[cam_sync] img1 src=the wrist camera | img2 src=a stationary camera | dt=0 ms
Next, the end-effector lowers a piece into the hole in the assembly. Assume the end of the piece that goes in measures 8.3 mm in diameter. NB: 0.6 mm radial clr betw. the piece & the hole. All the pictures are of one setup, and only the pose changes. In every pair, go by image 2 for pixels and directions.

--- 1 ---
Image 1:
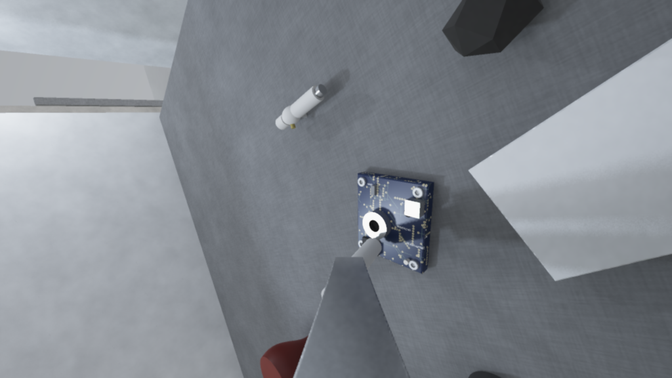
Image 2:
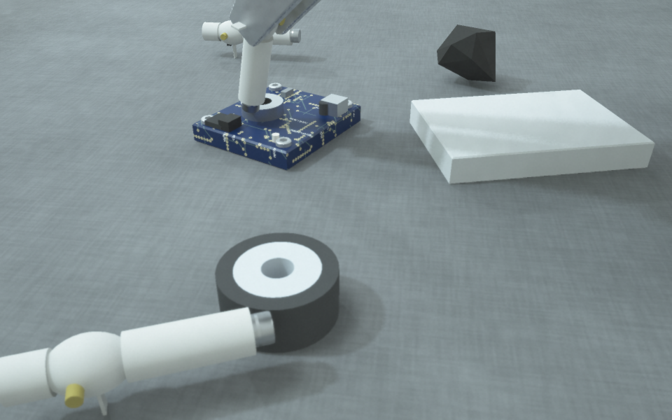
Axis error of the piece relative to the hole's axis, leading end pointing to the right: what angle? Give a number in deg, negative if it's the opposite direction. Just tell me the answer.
-10
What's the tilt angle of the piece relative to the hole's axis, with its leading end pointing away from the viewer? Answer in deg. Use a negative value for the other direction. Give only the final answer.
+10
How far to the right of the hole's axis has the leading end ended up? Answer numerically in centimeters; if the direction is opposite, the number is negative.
-0.56
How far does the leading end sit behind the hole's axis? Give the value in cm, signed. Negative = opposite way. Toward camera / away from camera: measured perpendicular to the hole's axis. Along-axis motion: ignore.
-1.06
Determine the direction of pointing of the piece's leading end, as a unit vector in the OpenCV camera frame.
[-0.19, 0.74, 0.65]

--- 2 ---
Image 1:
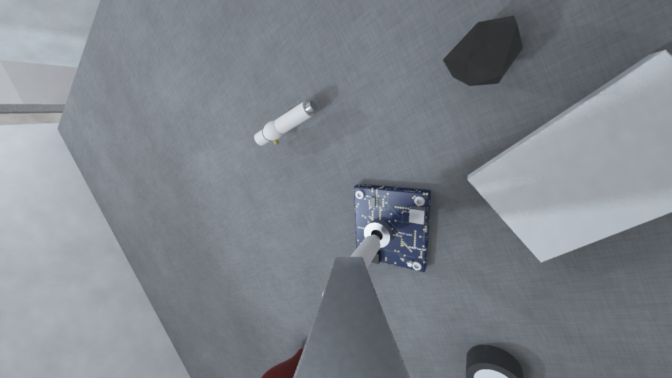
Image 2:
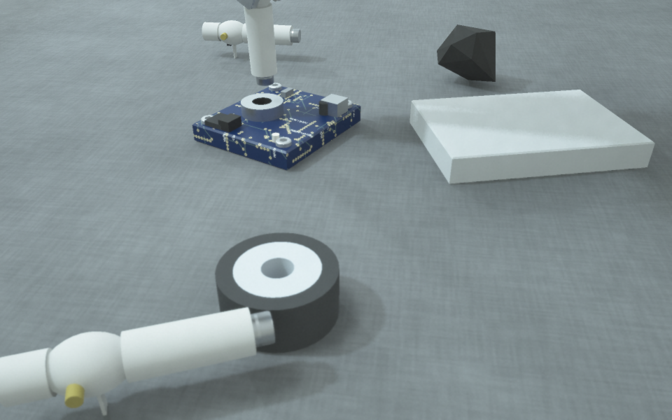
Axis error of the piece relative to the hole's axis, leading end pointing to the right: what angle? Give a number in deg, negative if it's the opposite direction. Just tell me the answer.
+2
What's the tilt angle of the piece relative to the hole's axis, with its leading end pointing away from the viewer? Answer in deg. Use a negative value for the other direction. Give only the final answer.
+2
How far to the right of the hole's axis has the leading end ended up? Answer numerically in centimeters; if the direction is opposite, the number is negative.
+0.22
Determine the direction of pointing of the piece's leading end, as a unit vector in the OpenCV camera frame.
[0.03, 0.83, 0.56]

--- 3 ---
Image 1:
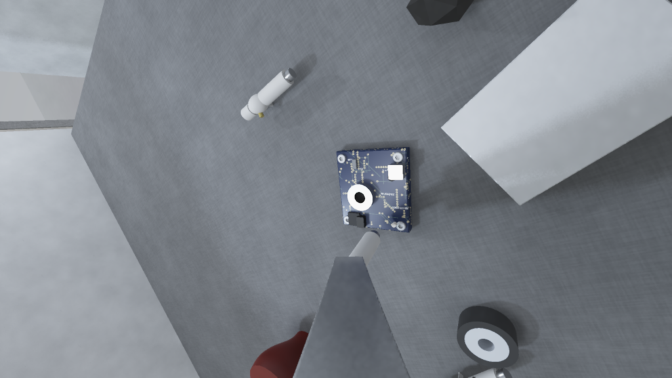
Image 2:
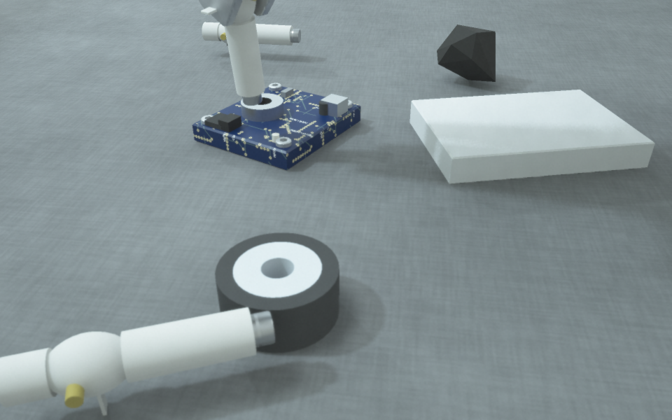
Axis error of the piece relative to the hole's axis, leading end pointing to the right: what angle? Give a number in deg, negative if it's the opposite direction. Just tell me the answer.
+4
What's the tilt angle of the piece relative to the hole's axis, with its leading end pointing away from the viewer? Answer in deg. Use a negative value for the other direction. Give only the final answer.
+6
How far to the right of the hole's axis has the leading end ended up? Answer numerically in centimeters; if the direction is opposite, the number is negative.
-0.41
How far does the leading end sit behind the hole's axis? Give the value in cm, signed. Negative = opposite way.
-2.72
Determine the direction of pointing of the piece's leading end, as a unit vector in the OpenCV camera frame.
[0.06, 0.77, 0.63]
